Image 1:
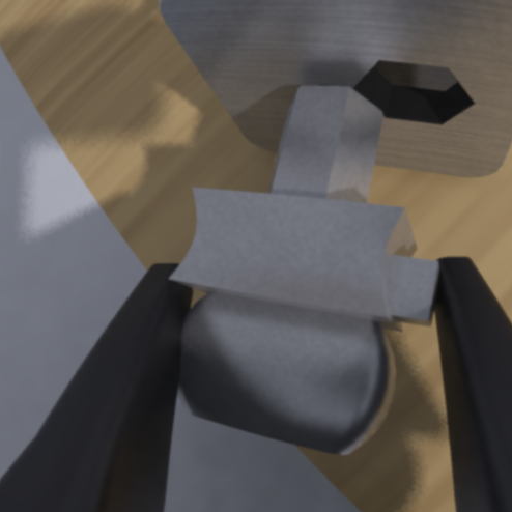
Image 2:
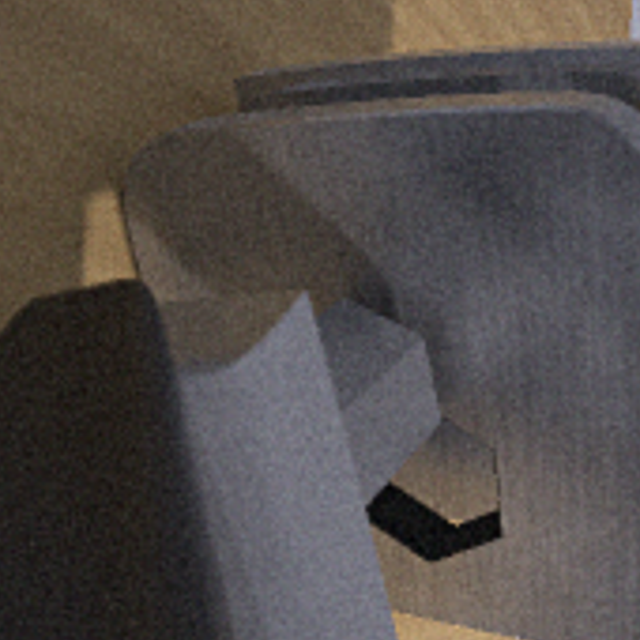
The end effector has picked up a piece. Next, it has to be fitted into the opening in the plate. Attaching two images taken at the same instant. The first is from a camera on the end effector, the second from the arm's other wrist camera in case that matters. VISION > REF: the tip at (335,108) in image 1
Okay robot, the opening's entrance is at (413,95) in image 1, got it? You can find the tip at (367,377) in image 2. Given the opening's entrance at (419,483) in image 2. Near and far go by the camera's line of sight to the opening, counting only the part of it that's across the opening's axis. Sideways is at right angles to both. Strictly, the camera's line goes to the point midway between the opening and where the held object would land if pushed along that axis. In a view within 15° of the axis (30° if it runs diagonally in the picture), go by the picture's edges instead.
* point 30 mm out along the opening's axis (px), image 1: (384,273)
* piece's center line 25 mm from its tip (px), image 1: (304,248)
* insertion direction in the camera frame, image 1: [0.18, -0.96, 0.20]
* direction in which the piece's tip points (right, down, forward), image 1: [0.18, -0.96, 0.20]
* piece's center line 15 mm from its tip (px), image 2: (285,452)
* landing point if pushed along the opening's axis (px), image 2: (379,366)
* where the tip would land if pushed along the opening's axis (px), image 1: (338,95)
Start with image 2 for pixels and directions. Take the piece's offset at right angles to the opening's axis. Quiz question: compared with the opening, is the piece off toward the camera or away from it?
Toward it
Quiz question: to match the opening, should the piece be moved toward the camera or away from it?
Away from it
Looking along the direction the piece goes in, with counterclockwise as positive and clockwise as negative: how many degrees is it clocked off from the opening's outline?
5°
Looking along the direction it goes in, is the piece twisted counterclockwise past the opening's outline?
Yes.
